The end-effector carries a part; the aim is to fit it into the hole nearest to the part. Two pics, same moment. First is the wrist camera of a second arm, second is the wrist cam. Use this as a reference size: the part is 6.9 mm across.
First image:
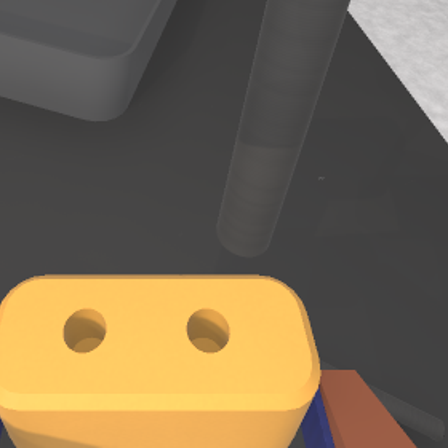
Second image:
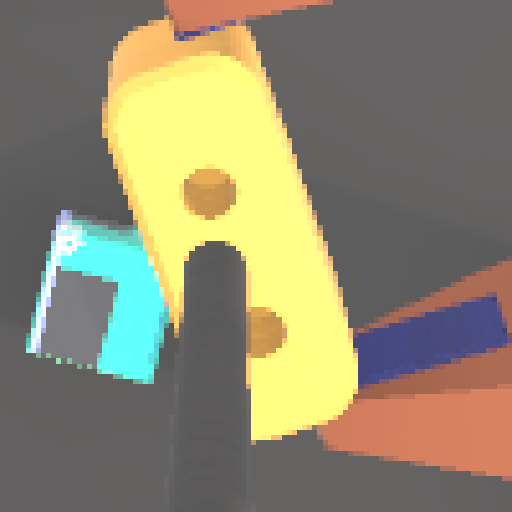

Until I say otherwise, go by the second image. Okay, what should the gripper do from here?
Swing the part's rear end 2° right and 3° farther from the camera, pivoting on its tip. Shift the part 2.7 mm farther from the camera. Then push it straight in.
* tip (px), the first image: [243, 233]
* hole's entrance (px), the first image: [208, 329]
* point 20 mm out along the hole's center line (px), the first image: [218, 259]
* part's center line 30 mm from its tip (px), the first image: [298, 31]
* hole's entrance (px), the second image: [209, 193]
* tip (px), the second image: [215, 269]
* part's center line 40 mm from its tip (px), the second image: [210, 460]
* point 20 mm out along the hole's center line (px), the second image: [213, 262]
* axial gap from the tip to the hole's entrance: 27.4 mm
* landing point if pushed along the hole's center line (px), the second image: [209, 173]
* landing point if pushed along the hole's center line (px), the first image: [224, 335]
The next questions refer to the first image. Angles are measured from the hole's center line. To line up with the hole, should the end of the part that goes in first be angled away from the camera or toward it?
away
